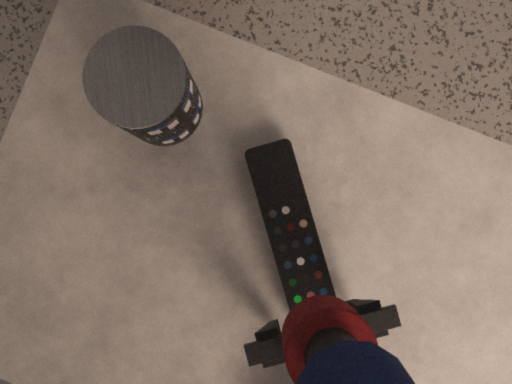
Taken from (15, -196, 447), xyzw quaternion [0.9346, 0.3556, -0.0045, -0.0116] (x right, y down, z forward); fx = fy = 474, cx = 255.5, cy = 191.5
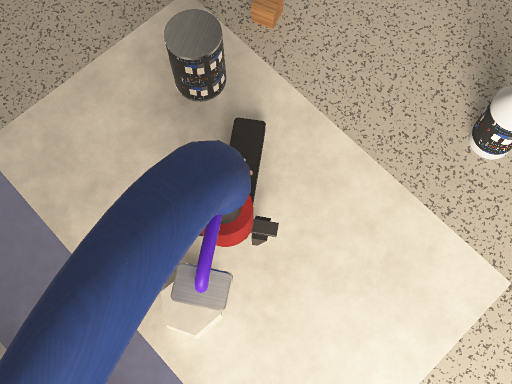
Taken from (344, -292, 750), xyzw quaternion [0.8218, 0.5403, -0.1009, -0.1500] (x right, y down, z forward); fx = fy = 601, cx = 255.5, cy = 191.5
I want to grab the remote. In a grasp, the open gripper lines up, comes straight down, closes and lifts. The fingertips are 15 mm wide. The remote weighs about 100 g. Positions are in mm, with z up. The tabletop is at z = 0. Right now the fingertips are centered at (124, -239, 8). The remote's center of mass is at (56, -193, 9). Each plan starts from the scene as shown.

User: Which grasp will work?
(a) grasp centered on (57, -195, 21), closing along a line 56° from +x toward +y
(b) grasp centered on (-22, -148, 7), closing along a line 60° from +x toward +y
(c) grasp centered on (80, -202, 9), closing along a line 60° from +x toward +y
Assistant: (c)
